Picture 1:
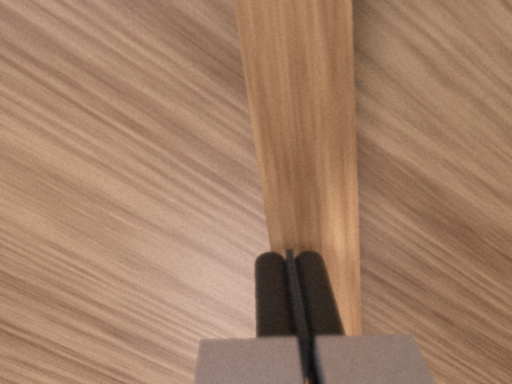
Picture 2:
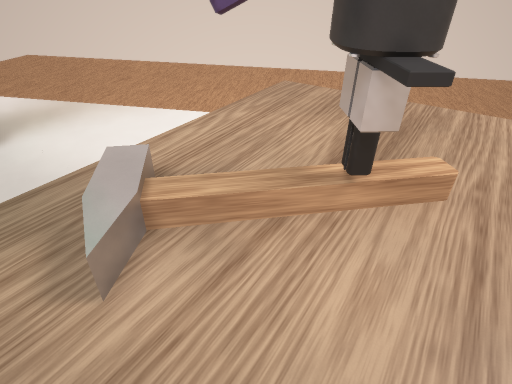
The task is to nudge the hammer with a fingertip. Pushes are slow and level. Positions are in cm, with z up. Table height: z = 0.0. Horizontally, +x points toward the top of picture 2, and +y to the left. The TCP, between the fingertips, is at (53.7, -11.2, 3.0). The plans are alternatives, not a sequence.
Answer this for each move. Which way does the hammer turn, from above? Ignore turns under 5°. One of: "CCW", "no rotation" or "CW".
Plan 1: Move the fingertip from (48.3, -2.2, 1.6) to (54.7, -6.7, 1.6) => CCW
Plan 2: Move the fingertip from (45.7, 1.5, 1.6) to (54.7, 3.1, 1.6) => no rotation
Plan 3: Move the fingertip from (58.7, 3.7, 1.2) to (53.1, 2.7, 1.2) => no rotation
